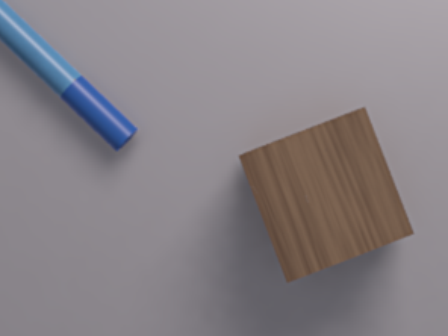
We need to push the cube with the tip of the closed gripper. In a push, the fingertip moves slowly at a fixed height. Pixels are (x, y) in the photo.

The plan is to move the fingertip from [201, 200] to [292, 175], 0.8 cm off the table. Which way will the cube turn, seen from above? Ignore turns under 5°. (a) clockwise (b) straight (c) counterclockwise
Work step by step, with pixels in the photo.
In the photo, it goes mostly right.
The center of mass is at [324, 191].
The push's line passes above the center of mass.
Pushing right, above the center of mass, turns it clockwise.
Answer: a
